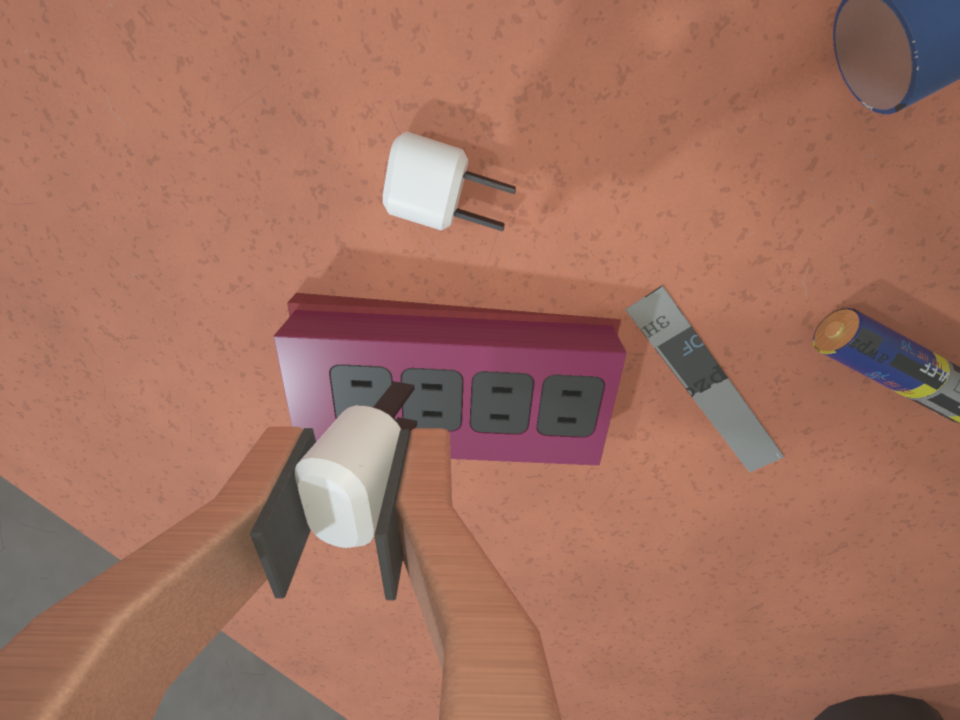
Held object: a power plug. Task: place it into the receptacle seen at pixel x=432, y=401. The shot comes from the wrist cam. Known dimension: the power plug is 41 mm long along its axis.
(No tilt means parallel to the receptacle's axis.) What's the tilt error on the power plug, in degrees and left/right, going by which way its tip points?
15° right
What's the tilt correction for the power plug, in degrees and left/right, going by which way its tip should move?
15° left
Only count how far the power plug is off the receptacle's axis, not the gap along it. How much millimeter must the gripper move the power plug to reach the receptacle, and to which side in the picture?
8.1 mm to the right
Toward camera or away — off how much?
23.9 mm toward the camera.
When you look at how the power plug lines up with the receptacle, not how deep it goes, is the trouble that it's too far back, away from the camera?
No
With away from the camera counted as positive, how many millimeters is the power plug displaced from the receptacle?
-23.9 mm
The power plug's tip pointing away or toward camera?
toward
